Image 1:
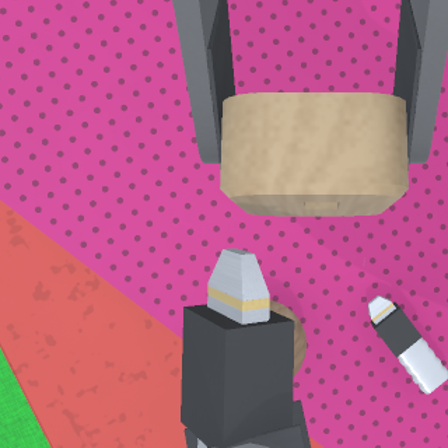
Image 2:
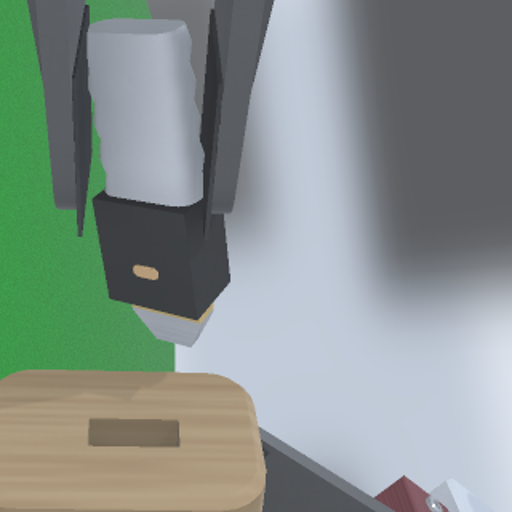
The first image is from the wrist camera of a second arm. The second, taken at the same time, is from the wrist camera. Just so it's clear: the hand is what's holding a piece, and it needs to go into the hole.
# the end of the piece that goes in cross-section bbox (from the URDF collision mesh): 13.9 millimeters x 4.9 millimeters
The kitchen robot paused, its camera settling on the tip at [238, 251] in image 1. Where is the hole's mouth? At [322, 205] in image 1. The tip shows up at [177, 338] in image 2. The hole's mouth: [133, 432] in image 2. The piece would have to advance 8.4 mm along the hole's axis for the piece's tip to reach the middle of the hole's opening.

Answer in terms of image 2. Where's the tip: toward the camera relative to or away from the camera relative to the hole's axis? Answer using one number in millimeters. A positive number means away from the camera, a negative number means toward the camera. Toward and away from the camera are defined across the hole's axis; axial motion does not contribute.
+14.7
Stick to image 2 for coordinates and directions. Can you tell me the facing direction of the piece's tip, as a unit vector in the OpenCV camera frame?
[0.12, 0.92, 0.38]
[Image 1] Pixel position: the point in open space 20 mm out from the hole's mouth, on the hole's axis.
[322, 319]
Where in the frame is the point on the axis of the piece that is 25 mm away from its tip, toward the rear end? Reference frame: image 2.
[159, 217]
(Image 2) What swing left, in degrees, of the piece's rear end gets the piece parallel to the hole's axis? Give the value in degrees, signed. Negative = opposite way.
-9.6
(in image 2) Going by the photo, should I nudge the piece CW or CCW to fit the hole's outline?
Nudge it 32.1° CCW.
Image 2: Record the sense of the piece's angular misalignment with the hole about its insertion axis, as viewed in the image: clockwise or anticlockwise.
clockwise
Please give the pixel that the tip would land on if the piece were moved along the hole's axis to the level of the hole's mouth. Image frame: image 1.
[239, 202]
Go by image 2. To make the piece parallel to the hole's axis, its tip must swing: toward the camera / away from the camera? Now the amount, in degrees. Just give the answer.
0.5° away
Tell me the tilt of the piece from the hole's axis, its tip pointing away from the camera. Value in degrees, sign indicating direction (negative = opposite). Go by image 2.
-0.5
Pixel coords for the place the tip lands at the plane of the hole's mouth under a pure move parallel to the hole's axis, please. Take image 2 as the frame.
[174, 375]
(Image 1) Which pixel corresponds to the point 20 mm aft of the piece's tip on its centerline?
[235, 370]
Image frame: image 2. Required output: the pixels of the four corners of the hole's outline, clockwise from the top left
[89, 418], [178, 419], [180, 447], [86, 445]
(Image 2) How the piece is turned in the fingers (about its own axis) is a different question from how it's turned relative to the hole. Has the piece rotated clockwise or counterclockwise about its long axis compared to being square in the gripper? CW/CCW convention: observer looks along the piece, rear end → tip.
clockwise
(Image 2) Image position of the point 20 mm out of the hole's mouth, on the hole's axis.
[137, 334]
